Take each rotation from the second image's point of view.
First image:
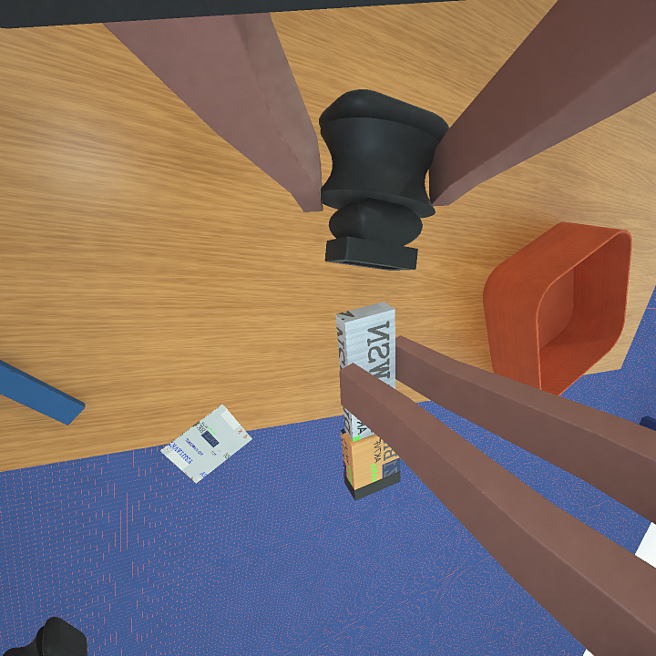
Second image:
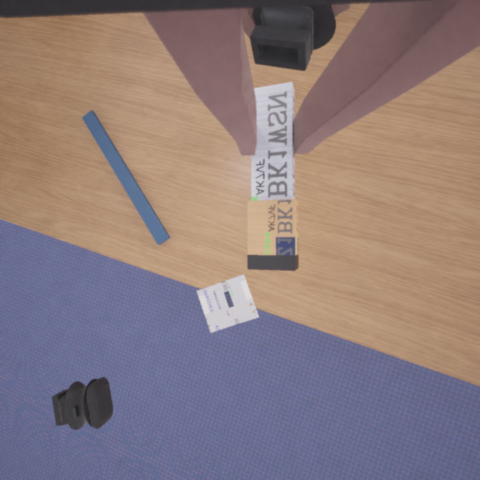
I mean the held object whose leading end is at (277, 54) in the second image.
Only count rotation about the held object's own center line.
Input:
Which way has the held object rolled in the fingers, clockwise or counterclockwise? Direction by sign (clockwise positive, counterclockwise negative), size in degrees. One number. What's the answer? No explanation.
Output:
27
